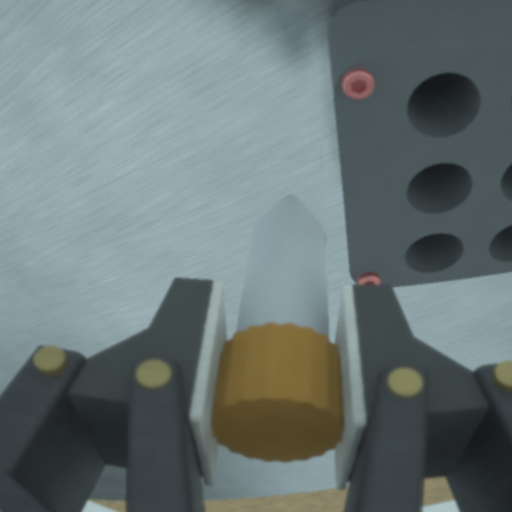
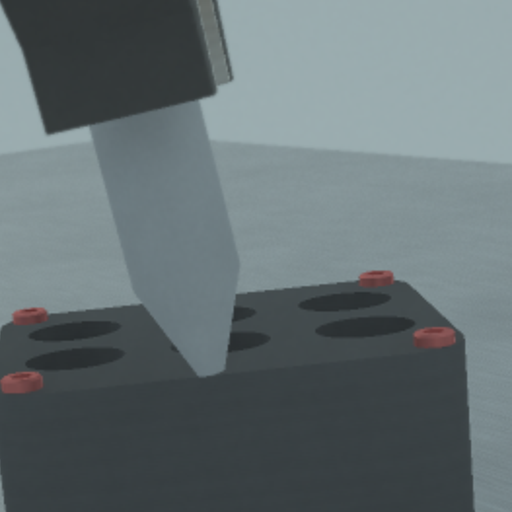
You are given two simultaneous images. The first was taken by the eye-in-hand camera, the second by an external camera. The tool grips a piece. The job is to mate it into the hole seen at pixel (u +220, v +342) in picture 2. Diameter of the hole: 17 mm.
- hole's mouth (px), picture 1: (439,189)
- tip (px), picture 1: (290,201)
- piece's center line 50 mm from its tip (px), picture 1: (280,370)
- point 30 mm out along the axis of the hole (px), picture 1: (466,284)
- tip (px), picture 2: (211,372)
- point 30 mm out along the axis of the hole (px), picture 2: (203,163)
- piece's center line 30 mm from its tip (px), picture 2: (159,174)
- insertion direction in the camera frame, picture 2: [0.10, 0.95, 0.28]
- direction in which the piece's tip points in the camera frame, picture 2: [0.25, 0.93, 0.27]
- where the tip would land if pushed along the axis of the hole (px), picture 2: (213,393)
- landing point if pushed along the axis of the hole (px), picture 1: (290,192)
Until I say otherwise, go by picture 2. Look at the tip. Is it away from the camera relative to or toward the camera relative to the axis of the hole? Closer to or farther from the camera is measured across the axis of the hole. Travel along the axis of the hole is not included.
toward
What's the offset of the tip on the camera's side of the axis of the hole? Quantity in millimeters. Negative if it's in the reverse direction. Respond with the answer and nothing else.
+37
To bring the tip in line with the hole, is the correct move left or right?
right
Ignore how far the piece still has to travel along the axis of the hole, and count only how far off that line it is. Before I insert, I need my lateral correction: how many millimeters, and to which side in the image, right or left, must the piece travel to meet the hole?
2 mm, right
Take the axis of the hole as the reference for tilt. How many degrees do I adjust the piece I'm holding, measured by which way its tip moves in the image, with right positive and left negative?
-9°
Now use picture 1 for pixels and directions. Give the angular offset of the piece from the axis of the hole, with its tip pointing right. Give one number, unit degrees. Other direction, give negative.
-1
